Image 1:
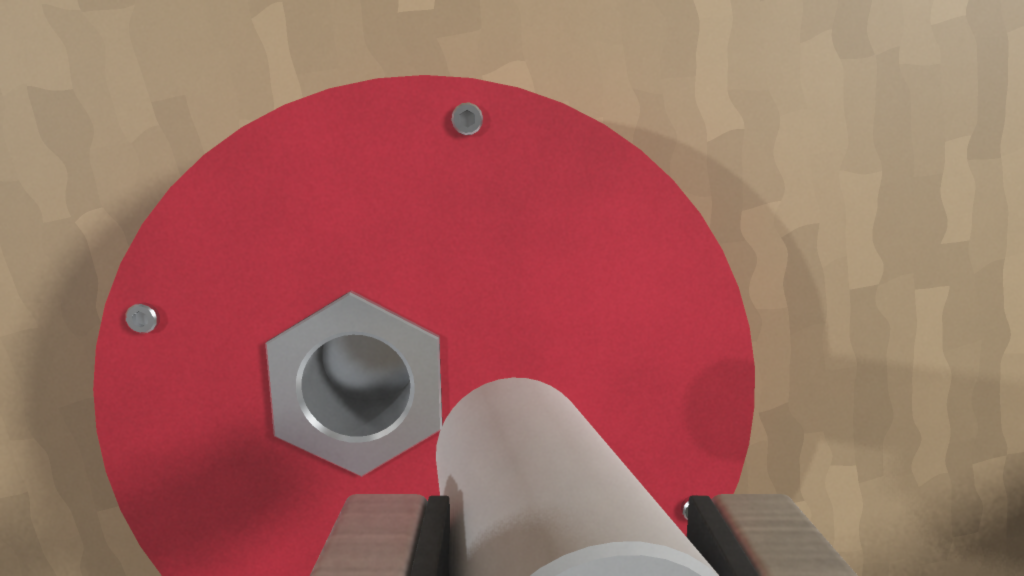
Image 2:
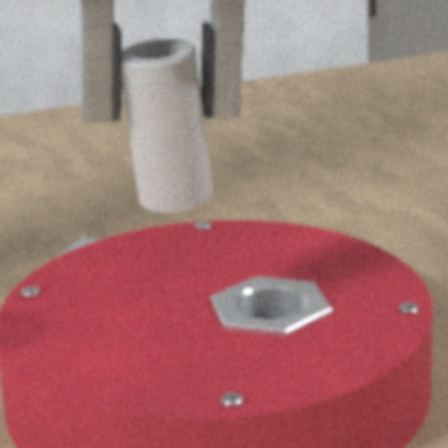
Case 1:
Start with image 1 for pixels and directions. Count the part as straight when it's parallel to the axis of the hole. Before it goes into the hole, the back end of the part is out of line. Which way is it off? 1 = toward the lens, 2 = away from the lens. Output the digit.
1
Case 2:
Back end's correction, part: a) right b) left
b
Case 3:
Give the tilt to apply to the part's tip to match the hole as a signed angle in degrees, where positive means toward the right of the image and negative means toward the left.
+4°
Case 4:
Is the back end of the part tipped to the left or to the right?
right
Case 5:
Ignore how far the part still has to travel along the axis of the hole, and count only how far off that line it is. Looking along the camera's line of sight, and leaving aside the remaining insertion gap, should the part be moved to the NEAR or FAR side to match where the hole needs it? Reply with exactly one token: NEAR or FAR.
FAR
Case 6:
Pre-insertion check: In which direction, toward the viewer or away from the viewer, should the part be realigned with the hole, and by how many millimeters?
Away from the viewer, 10 mm
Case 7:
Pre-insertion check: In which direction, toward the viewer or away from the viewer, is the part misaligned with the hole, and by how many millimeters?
Toward the viewer, 10 mm
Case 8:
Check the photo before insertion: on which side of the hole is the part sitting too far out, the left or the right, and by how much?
The right, 28 mm
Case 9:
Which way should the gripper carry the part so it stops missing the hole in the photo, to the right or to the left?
It should carry it to the left.
